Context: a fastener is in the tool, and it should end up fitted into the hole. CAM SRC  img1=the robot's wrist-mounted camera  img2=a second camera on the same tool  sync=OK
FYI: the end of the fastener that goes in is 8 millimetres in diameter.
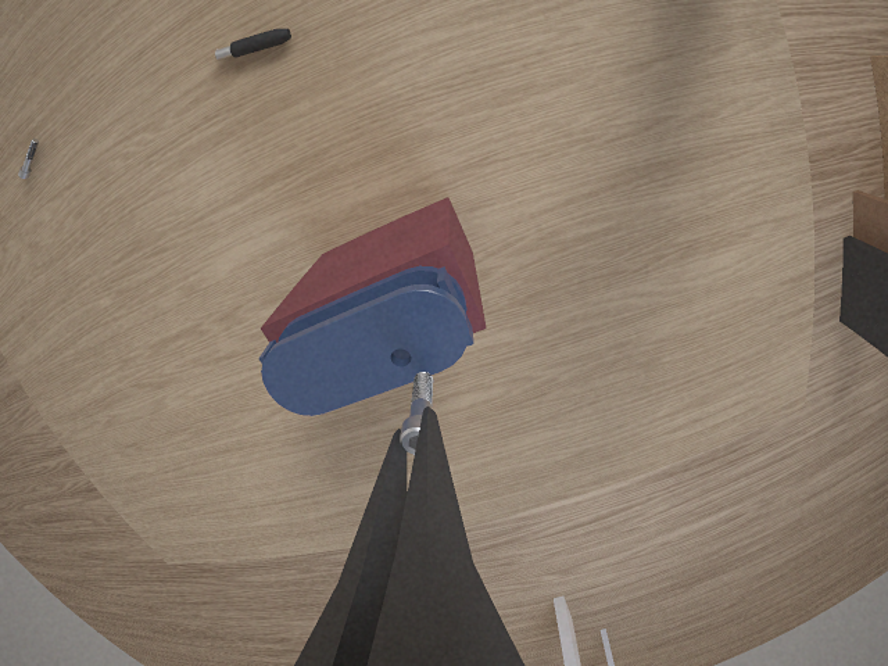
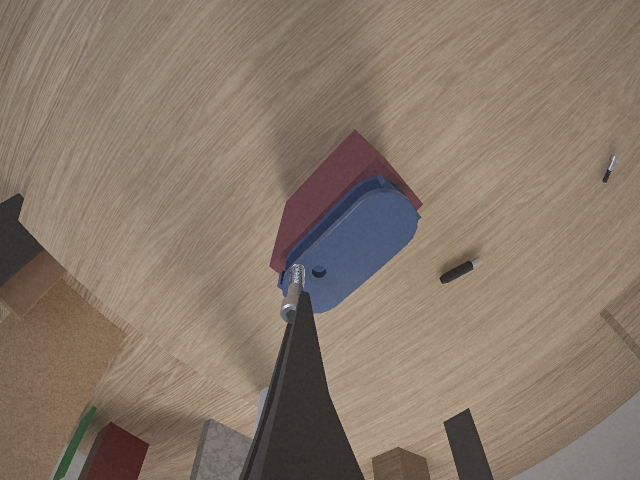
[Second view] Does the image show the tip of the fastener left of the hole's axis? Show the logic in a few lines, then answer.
Tip at [298, 269], hole at [319, 271]
Gap along the axis ≈ 3.3 mm
Pushed straight in, it lands at [298, 266]
Its miss has a component of 20.9 px left
Scale that way ≈ 1.78 px/mm
Offset = 20.9 / 1.78 = 11.7 mm
=> Yes

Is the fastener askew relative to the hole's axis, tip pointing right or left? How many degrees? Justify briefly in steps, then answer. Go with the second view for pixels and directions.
Tip at [298, 269]
30 mm back along its center line: [294, 303]
If it were straight, that would be at [294, 303]
The difference has a component of 0.0 px left
At about 2.11 px/mm, that's 0.0 / 2.11 = 0.0 mm
Its back end leans asin(0.0 / 30) = 0° that way
=> 0°

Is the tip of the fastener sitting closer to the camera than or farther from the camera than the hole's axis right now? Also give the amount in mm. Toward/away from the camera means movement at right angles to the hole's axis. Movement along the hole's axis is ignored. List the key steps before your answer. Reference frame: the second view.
The second view: tip at [298, 269], hole at [319, 271]
The first view: tip at [423, 379], hole at [400, 358]
Let g be the gap along the axis, d the offset away from the second view's camera, and s the offset to the right in the second view
s ≈ -11.8 mm
In the second view it looks -1.2 mm out along the axis: 0.54 g + 0.84 d + 0.05 s = -1.2
In the first view it looks 6.9 mm out along the axis: 0.51 g - 0.83 d - 0.24 s = 6.9
Solving: g = 3.3 mm, d = -2.9 mm
=> Closer, 2.9 mm
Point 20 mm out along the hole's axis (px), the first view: [395, 385]
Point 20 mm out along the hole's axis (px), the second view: [319, 292]
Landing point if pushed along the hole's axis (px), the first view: [424, 375]
